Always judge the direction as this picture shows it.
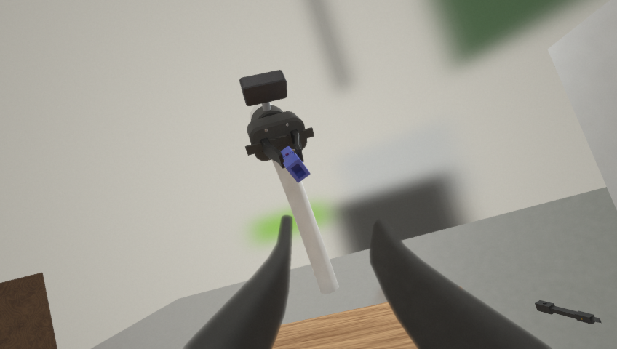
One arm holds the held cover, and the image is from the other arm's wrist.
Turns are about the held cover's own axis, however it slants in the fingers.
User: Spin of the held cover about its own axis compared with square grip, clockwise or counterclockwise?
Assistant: counterclockwise

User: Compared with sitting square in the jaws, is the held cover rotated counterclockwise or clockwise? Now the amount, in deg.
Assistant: counterclockwise, 22°
